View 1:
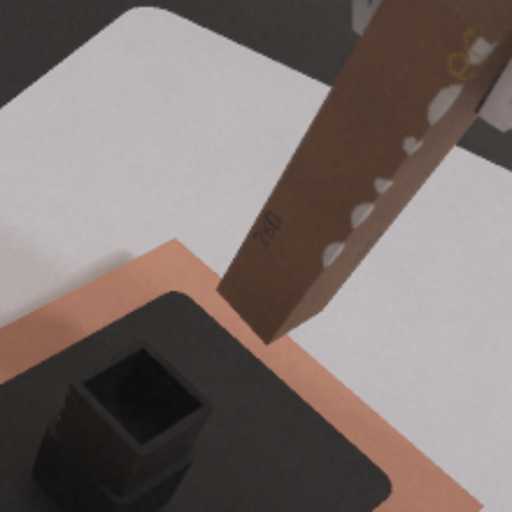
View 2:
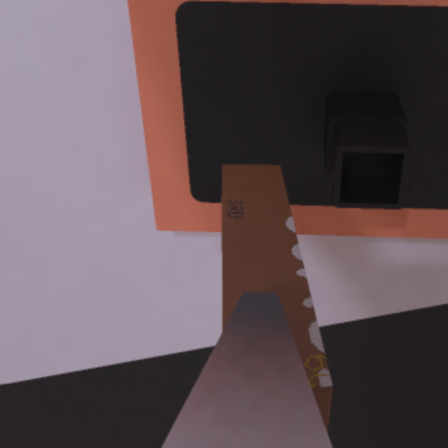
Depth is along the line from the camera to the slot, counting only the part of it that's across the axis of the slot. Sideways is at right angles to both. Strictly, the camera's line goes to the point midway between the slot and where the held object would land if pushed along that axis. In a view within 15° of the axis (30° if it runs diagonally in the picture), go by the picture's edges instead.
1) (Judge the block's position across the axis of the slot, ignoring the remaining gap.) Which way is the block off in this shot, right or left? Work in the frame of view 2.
It's off to the left.
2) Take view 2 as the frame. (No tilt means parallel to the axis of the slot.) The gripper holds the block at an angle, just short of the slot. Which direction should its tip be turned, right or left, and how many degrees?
Right, 8 degrees
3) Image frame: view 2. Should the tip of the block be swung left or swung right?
It should be swung right.
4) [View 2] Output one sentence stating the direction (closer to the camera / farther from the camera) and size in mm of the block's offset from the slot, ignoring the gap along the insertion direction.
The block is 1.7 mm closer to the camera.
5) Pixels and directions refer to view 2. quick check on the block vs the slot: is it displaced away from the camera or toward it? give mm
toward the camera, 1.7 mm
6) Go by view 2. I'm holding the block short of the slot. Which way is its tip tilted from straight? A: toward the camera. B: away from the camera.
B
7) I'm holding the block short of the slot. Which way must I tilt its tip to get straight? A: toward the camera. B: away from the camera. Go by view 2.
A
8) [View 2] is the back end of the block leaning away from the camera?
no
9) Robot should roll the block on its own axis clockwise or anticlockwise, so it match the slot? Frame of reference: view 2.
anticlockwise
